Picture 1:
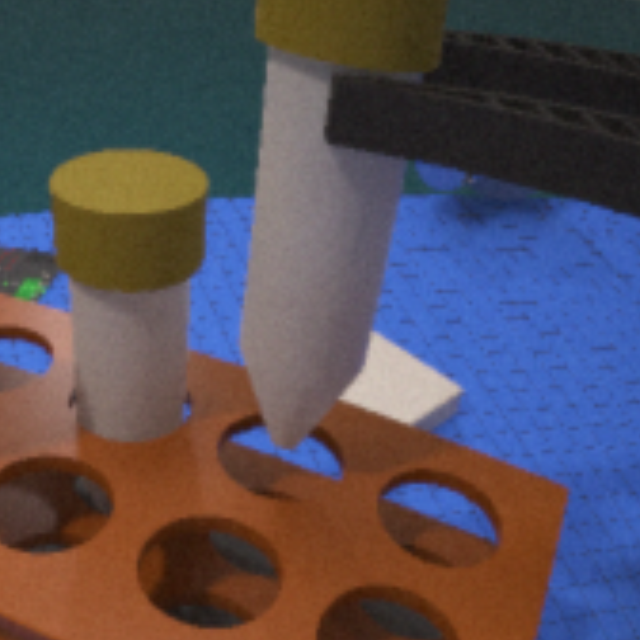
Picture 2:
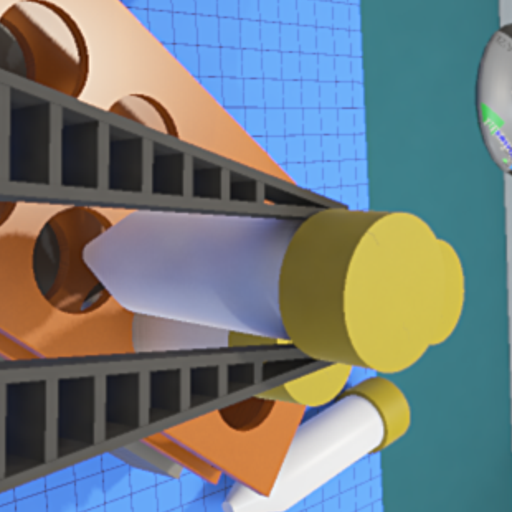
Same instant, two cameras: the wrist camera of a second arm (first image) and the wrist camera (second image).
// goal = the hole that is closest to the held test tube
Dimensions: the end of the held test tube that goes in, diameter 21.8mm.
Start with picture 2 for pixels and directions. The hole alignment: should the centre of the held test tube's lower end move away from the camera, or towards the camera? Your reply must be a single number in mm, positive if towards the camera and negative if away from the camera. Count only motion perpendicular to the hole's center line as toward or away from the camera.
0.1

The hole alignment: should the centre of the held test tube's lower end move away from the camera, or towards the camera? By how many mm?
towards, 0.1 mm

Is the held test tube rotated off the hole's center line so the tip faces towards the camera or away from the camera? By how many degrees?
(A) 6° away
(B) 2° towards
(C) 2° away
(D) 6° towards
C

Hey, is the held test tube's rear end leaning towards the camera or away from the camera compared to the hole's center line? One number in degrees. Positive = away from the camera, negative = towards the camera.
-2

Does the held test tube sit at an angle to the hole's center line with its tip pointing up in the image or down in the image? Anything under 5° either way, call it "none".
none
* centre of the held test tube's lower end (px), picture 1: (285, 440)
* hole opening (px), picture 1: (281, 454)
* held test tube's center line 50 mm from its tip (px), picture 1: (329, 184)
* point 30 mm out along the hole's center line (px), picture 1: (301, 320)
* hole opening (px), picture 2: (79, 260)
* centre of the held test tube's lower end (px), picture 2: (93, 254)
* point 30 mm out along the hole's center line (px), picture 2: (167, 264)
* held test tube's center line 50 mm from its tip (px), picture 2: (245, 273)
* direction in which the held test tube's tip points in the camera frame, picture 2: [-0.73, -0.08, 0.67]
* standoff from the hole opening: 4.9 mm
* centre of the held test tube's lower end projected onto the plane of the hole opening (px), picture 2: (80, 253)
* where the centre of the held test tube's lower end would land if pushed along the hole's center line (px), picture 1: (281, 459)

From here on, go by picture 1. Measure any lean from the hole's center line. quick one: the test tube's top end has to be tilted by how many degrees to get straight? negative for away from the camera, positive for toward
+3°

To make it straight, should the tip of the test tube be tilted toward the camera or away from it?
The tip should be tilted 3° away from the camera.
